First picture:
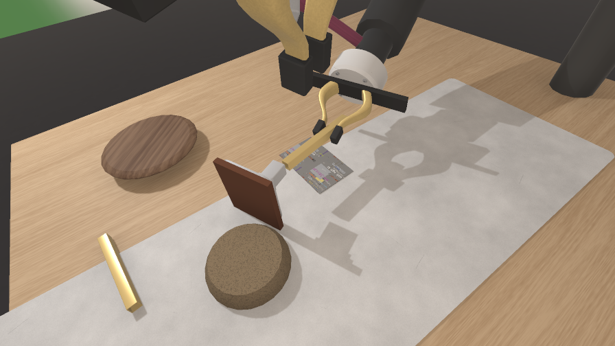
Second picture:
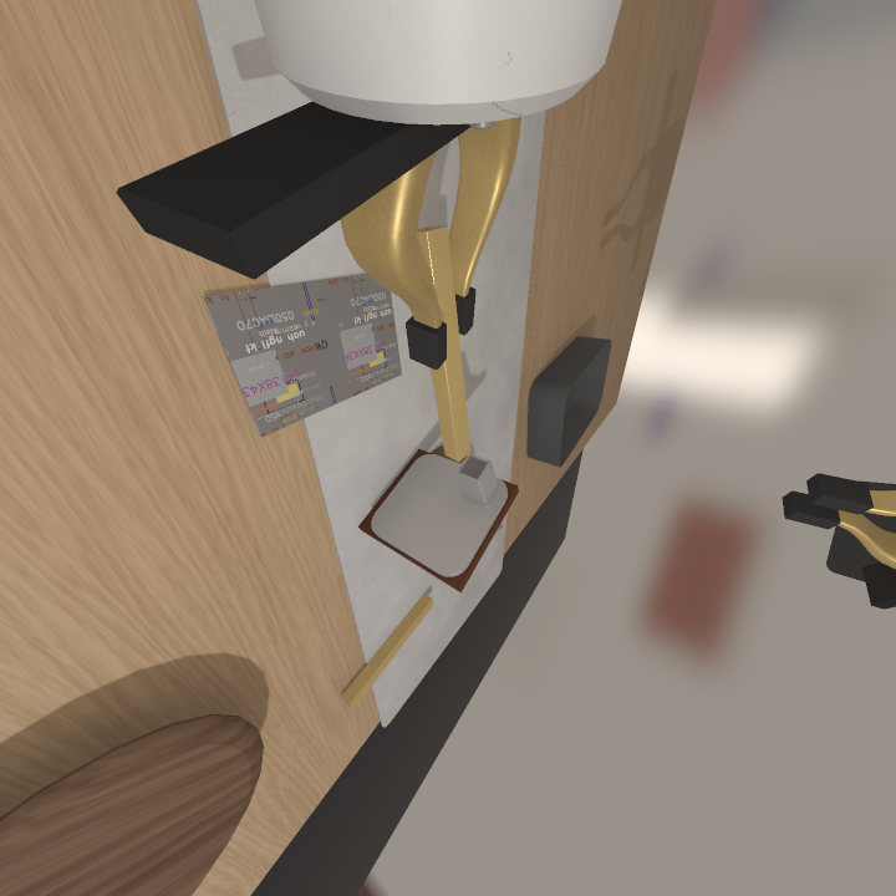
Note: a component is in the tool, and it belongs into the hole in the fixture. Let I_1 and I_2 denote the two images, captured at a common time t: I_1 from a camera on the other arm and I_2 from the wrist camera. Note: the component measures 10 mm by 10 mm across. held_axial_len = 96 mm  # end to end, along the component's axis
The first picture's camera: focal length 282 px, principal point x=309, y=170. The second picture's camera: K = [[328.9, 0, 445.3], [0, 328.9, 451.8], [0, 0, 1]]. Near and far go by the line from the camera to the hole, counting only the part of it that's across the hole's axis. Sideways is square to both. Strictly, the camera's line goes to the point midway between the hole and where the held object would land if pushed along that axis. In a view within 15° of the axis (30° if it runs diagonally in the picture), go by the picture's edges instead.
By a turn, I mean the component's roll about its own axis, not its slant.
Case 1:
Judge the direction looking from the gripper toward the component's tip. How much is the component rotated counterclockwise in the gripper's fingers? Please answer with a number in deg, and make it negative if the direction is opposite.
-11.0
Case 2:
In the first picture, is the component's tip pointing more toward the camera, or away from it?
toward
